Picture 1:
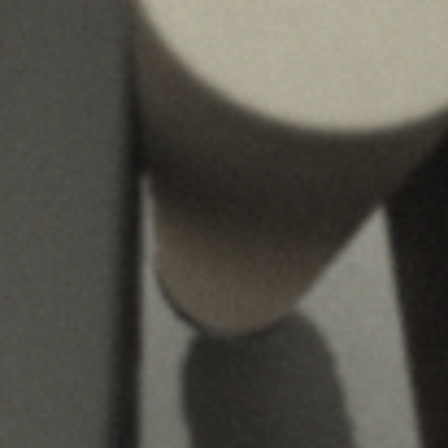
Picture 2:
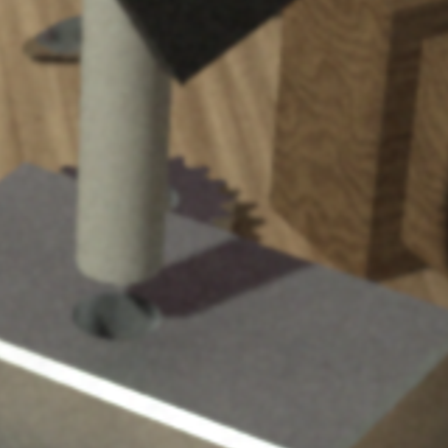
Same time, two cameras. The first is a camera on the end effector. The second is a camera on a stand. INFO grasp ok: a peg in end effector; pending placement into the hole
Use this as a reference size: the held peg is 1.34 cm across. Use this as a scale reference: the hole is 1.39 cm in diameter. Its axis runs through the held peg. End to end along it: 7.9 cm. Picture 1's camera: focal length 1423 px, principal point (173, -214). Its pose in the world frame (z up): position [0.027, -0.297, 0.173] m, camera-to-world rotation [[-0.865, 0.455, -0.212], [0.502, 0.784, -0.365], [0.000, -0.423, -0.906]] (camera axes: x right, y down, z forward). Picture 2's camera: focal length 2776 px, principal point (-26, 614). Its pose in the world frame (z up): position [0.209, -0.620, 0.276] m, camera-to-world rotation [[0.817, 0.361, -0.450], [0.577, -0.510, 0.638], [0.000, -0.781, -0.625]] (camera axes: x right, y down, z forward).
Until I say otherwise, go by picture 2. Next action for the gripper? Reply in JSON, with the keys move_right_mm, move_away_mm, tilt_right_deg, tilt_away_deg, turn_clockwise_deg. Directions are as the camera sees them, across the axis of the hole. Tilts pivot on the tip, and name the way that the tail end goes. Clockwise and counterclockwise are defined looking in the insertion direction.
{"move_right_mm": -0.2, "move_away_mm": -0.1, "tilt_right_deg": 0, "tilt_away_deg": 0, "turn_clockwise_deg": 0}
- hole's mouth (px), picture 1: (232, 256)
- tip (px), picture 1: (236, 244)
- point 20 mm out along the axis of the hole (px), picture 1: (241, 223)
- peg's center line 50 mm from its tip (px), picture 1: (276, 111)
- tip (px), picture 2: (119, 260)
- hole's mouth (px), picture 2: (116, 316)
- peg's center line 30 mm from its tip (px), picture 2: (126, 84)
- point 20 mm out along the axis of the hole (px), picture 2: (120, 203)
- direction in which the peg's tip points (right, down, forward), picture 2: [0.00, 0.78, 0.63]
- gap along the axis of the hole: 10.0 mm
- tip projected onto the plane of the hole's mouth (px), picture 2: (117, 315)
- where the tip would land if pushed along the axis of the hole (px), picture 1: (231, 259)
